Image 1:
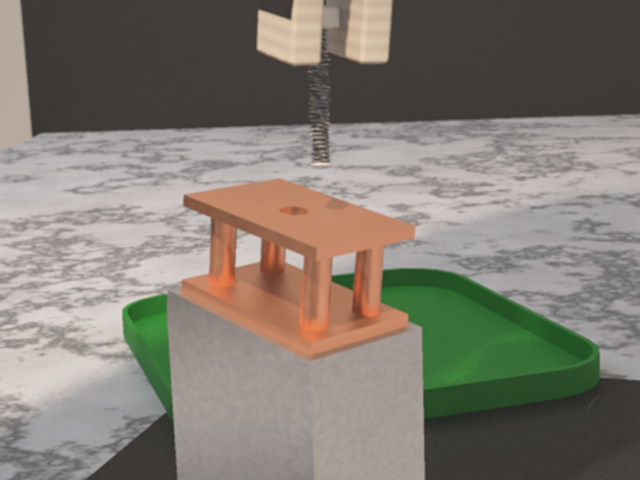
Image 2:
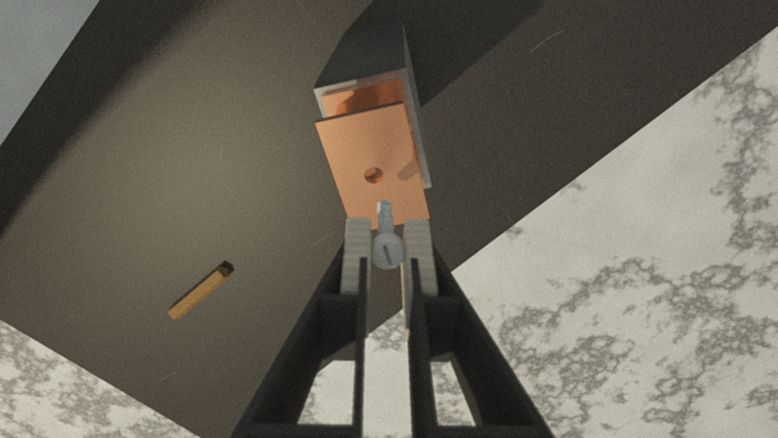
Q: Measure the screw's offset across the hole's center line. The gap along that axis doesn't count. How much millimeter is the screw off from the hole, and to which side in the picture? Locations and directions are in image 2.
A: 2.9 mm to the right

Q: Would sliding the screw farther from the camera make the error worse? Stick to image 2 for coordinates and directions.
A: Yes

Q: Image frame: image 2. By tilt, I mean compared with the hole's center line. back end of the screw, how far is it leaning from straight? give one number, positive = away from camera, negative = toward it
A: -12°
